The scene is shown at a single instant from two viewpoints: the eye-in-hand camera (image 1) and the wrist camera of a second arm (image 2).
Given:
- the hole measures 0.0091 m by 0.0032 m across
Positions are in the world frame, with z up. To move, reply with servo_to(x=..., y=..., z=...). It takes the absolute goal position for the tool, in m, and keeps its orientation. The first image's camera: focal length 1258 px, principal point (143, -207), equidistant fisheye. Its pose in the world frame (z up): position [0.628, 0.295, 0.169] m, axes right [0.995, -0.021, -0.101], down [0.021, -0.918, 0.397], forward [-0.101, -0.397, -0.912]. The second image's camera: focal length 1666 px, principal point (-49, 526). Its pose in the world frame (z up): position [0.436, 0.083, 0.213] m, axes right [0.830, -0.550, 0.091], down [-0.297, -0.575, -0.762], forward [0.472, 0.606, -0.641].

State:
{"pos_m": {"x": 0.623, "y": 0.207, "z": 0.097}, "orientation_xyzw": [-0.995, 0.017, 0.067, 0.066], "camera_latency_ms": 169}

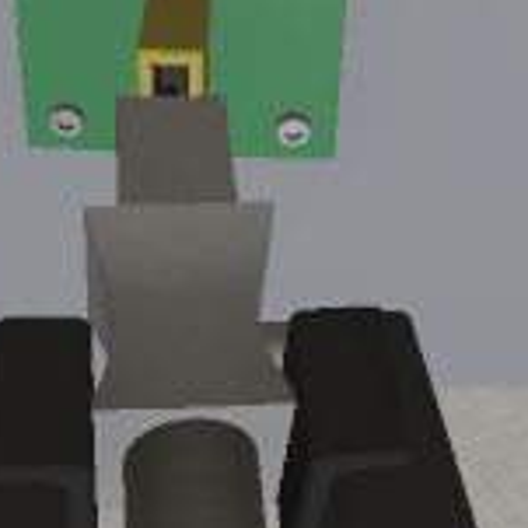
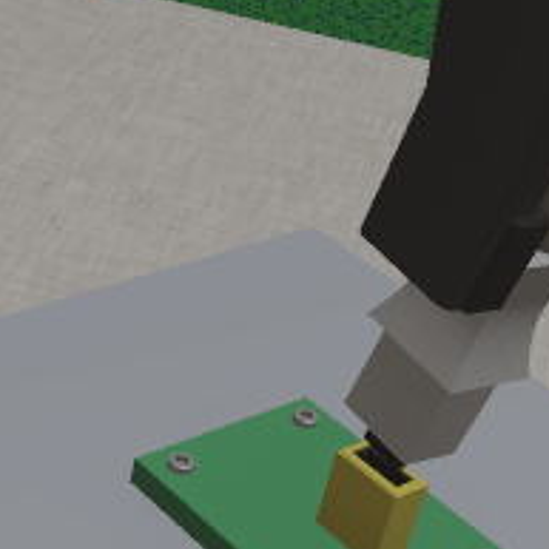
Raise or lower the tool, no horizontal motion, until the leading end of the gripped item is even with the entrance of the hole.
servo_to(x=0.623, y=0.207, z=0.095)
